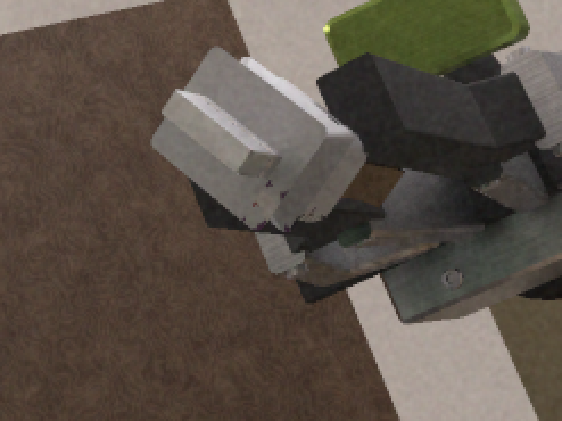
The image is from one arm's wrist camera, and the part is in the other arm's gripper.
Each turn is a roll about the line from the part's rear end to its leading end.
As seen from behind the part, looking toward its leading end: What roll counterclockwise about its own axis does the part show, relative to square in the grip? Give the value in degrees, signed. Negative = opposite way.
-29
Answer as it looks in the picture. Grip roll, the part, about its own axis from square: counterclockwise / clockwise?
counterclockwise
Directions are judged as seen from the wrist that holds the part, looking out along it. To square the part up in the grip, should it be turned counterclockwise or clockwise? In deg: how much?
counterclockwise, 29°
